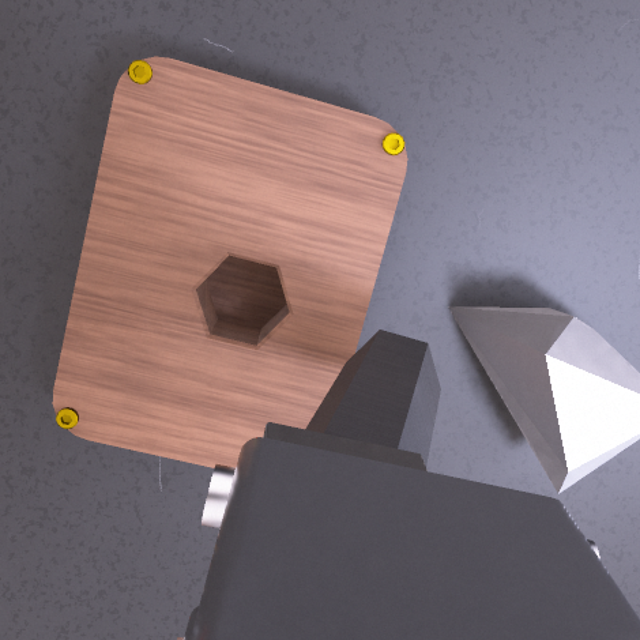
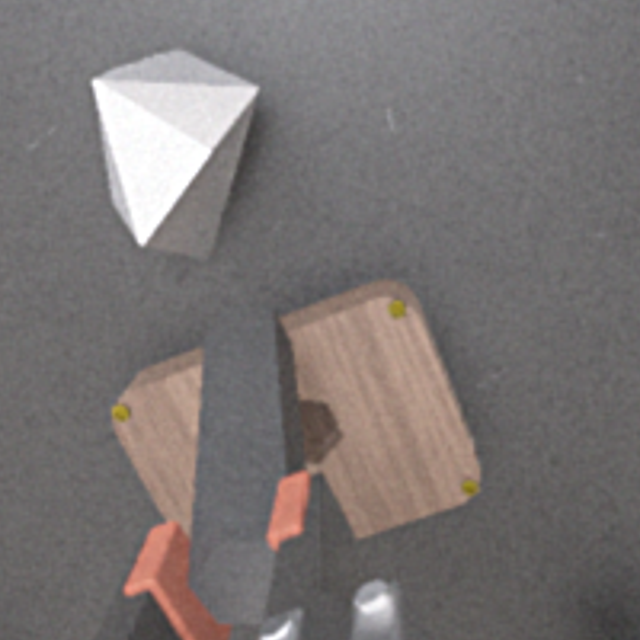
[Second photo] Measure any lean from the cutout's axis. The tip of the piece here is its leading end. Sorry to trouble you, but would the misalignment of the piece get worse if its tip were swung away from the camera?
No

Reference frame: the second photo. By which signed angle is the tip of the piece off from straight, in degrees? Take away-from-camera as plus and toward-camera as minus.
-7°

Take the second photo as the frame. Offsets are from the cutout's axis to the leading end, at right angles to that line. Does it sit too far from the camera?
No.

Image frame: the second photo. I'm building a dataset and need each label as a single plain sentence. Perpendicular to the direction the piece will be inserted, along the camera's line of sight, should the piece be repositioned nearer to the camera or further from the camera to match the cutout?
It should be repositioned further from the camera.

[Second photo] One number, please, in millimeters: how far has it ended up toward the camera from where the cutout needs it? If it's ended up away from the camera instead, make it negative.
+34.9 mm

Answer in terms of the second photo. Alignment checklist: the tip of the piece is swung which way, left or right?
left

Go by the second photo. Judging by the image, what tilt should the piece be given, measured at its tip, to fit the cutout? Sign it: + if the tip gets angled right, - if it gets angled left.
11°

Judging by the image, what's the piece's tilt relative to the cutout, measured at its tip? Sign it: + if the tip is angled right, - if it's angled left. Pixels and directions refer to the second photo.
-11°

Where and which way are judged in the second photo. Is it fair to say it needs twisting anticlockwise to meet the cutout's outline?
No

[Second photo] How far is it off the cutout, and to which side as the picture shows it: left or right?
24.4 mm to the left

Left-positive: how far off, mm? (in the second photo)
24.4 mm
